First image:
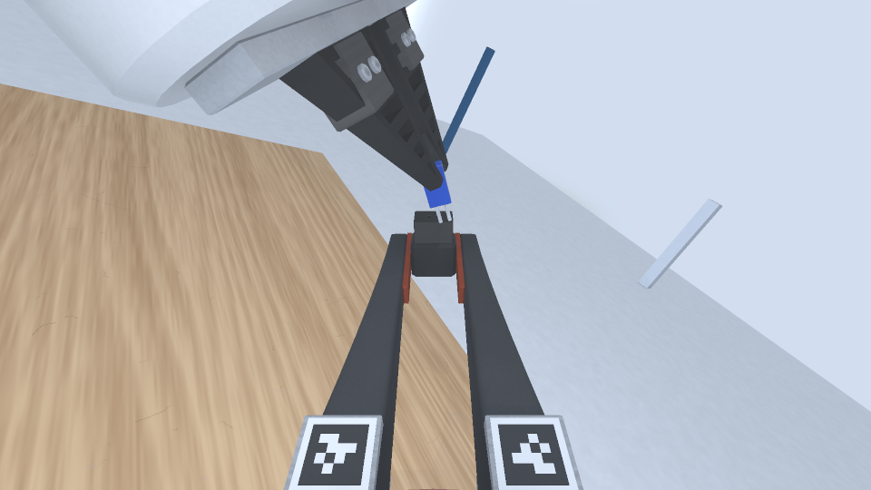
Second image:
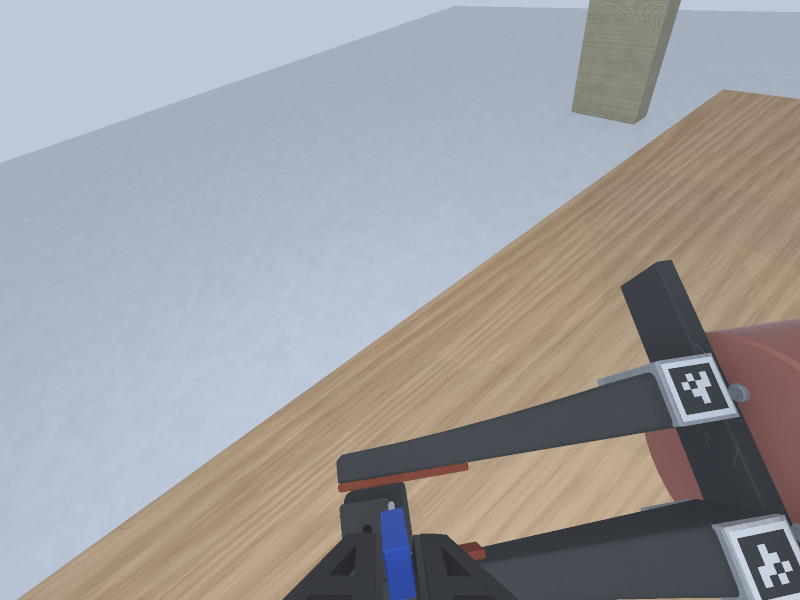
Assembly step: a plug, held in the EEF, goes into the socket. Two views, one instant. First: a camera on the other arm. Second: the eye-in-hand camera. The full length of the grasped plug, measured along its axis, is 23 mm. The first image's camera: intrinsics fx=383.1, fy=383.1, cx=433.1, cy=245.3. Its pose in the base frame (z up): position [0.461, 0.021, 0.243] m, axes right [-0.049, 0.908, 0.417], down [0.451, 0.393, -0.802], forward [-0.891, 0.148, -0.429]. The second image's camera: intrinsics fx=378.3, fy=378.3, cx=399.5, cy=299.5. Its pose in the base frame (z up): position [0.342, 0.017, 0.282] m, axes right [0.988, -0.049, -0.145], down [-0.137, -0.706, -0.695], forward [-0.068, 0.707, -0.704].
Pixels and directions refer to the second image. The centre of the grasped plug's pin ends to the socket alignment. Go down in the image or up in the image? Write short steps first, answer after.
Leading end at (392, 512), socket at (367, 539)
Gap along the axis ≈ 0.8 mm
Pushed straight in, it lands at (393, 512)
Its miss has a component of 27.6 px up in the image
Scale that way ≈ 5.15 px/mm
Offset = 27.6 / 5.15 = 5.4 mm
=> down
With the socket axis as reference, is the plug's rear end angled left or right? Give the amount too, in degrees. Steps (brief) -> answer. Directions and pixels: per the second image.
Leading end at (392, 512)
20 mm back along its center line: (398, 563)
If it were straight, that would be at (377, 534)
The difference has a component of 21.0 px right
At about 5.8 px/mm, that's 21.0 / 5.8 = 3.6 mm
Its rear end leans asin(3.6 / 20) = 10° that way, so its leading end points left
=> right, 10°
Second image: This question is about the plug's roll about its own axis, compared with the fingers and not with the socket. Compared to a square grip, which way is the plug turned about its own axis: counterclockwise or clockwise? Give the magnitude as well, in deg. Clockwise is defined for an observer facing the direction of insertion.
counterclockwise, 13°
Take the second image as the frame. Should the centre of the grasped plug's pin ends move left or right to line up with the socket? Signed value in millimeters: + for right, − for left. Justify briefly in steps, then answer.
Leading end at (392, 512), socket at (367, 539)
Gap along the axis ≈ 0.8 mm
Pushed straight in, it lands at (393, 512)
Its miss has a component of 24.7 px right
Scale that way ≈ 4.45 px/mm
Offset = 24.7 / 4.45 = 5.6 mm
=> -5.6
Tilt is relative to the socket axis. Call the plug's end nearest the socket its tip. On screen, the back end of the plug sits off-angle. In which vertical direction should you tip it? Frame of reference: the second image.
Up
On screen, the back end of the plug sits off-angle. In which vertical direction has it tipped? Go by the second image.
Down
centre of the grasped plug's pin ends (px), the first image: (445, 221)
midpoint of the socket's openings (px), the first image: (433, 216)
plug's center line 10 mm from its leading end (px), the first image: (439, 198)
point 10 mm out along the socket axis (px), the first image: (433, 192)
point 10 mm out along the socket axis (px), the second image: (358, 552)
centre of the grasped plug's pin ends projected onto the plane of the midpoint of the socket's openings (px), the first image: (445, 222)
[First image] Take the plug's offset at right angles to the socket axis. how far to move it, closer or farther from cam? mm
farther, 6.2 mm
